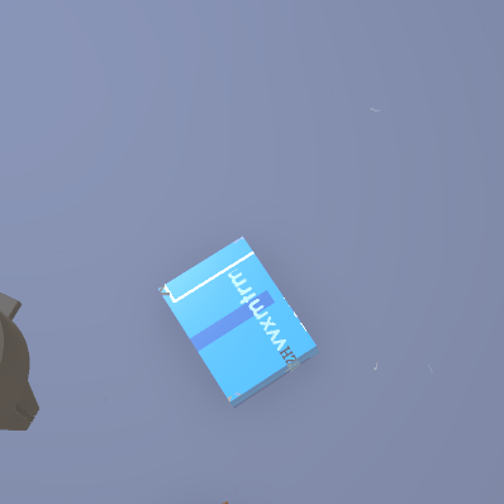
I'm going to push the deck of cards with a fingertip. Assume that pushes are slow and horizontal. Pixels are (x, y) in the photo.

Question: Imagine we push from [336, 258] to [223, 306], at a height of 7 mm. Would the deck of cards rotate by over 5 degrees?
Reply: Yes
